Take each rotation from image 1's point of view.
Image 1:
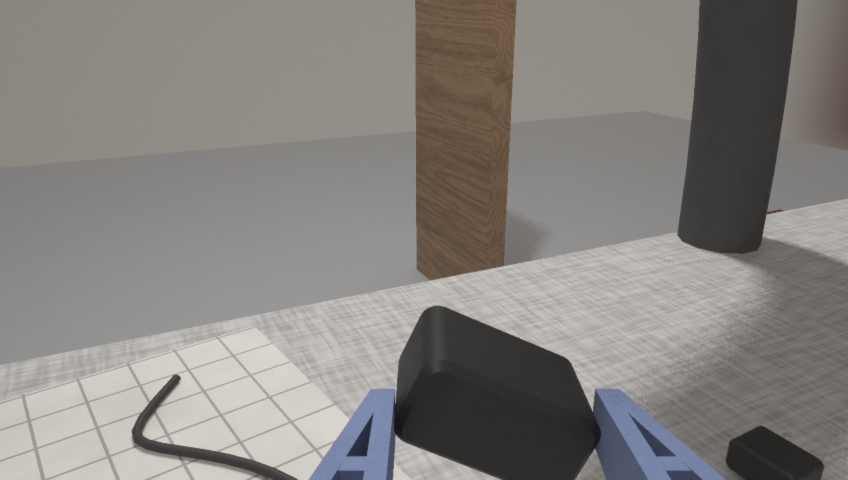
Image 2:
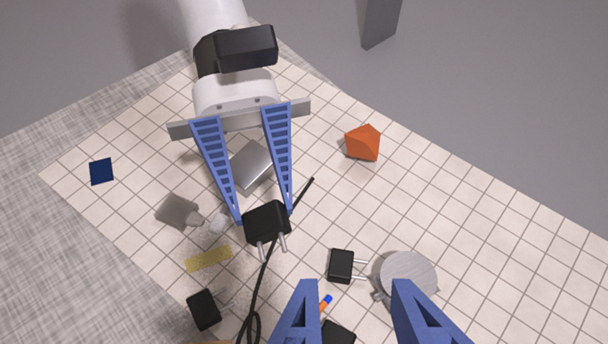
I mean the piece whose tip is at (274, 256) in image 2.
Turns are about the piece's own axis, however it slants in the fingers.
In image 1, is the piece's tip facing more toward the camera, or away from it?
Away

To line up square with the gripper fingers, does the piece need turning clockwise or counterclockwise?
Counterclockwise
